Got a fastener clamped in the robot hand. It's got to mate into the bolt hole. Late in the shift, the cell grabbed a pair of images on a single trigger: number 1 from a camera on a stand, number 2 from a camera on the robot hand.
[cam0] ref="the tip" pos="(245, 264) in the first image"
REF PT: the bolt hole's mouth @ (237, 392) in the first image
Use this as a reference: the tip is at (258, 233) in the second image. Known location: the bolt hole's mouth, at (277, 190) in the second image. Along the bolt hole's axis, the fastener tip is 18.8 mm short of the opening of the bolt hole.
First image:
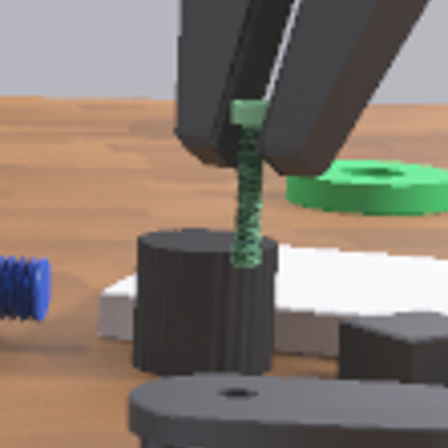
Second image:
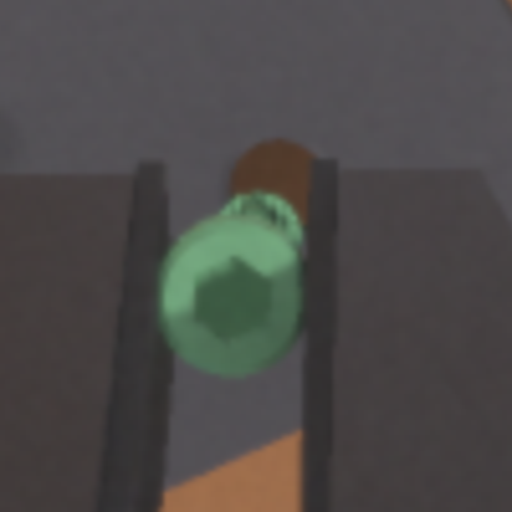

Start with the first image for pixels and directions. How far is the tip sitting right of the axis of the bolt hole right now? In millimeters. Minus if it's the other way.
0
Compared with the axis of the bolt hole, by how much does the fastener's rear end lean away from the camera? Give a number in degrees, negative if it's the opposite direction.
0
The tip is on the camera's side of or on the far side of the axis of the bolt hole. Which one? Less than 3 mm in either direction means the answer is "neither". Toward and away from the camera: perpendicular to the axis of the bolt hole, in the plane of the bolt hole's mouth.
neither
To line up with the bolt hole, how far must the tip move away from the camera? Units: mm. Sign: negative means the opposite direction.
0
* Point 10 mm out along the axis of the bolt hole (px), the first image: (240, 324)
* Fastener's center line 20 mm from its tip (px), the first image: (253, 126)
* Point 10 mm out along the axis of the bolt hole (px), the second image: (269, 209)
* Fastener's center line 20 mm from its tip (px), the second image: (236, 288)
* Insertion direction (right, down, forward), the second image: [0.05, 0.01, 1.00]
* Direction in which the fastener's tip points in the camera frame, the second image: [0.05, 0.01, 1.00]
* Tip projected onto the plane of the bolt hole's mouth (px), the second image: (274, 194)
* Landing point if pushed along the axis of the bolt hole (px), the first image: (239, 392)
